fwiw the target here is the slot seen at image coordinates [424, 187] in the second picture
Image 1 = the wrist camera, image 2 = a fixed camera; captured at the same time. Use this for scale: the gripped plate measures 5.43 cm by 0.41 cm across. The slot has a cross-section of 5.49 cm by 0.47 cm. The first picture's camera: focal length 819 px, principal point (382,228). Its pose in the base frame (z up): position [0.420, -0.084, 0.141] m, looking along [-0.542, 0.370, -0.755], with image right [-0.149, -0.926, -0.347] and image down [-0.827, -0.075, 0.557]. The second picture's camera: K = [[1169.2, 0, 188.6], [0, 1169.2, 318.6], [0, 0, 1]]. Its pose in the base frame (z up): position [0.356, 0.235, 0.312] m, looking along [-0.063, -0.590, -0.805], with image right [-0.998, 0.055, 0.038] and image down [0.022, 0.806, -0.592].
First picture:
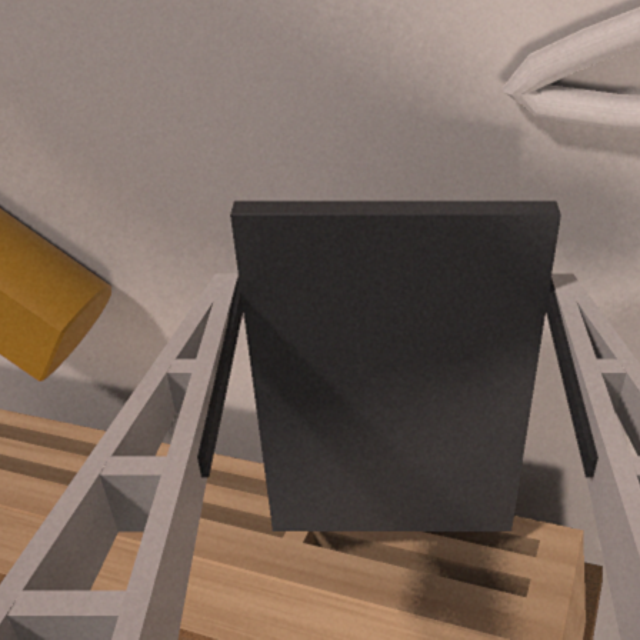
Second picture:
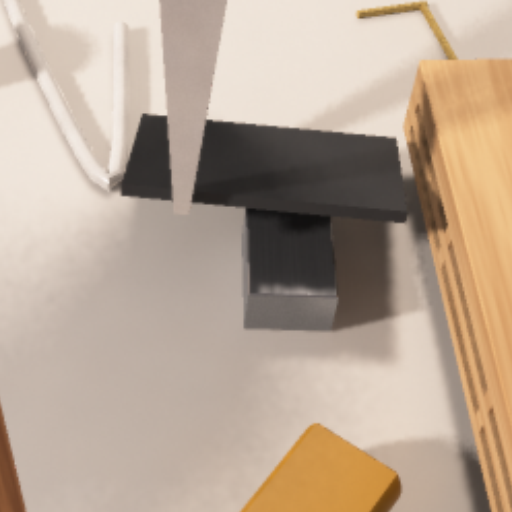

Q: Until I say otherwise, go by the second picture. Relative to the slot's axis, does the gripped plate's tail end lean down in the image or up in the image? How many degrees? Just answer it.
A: 6 degrees up
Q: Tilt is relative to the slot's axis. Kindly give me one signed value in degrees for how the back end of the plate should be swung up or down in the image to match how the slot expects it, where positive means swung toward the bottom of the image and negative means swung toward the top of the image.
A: +6°
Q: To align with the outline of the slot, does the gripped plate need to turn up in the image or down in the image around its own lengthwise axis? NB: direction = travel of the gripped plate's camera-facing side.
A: down
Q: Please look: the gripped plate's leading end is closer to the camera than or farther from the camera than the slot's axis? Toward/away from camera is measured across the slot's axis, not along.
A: closer
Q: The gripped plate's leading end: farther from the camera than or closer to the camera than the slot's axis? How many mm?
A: 9 mm closer
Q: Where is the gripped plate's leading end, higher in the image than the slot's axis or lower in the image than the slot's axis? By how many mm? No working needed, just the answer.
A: 3 mm higher
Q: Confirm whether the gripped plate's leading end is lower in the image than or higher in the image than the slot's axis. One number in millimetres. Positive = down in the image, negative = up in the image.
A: -3
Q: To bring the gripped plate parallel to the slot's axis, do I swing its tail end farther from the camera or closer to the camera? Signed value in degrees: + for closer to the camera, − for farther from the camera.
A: 6
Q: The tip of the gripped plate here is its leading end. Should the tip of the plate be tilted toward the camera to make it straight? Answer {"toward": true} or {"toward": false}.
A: {"toward": false}
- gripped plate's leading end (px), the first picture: (392,523)
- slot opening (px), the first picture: (425,523)
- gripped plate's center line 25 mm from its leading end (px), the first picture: (392,452)
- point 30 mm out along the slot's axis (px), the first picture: (408,438)
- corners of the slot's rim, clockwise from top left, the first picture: (326,493), (540,540), (536,557), (319,508)
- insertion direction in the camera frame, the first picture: [0.15, 0.83, 0.54]
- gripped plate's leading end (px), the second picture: (400,178)
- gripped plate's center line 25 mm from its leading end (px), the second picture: (324,170)
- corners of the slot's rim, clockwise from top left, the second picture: (412,123), (440,246), (437,255), (409,133)
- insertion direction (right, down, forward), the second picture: [1.00, -0.02, 0.06]
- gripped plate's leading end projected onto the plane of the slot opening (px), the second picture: (431,177)
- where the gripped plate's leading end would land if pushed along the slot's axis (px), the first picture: (398,551)
